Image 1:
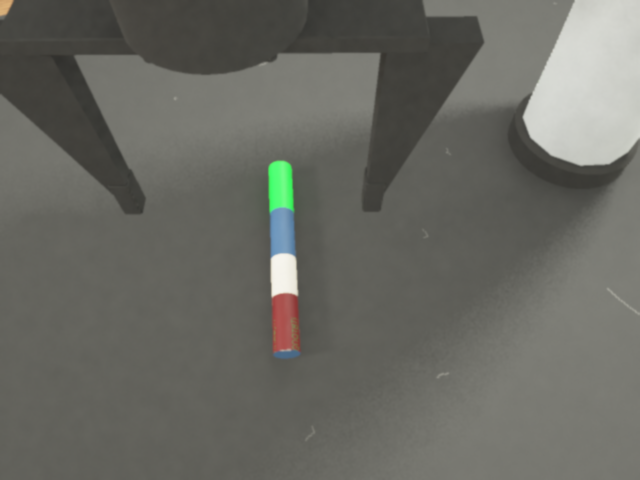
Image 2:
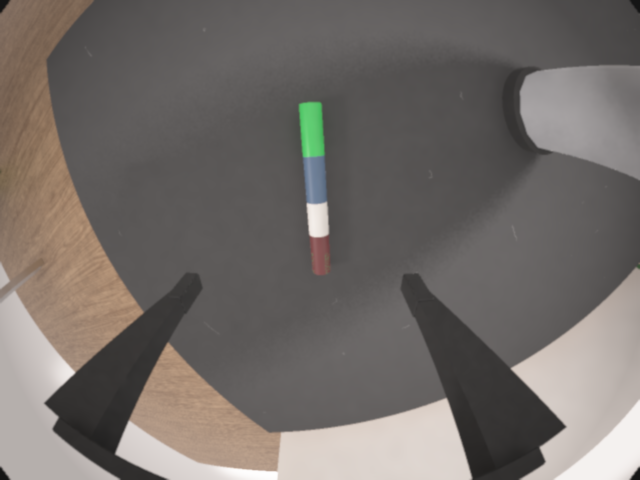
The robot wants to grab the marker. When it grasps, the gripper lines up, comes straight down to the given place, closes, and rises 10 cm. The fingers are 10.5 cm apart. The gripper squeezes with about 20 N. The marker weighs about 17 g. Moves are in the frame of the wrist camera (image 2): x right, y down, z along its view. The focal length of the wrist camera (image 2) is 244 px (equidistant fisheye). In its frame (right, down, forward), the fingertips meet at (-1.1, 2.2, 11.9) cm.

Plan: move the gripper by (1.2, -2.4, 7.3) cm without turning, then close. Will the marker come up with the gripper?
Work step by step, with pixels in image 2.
Open fingertips: (256, 237) and (386, 237)
Their height above the table: 2.0 cm
Way in: clear.
Between the pads: nothing. They close 0.4 cm short of it.
Answer: No.

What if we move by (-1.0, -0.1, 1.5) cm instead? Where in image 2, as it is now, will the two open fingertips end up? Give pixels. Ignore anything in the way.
(198, 275) and (376, 276)

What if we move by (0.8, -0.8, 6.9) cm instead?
(250, 257) and (382, 256)

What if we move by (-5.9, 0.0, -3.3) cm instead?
(87, 281) and (270, 299)

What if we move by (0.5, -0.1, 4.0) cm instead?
(233, 270) and (388, 270)
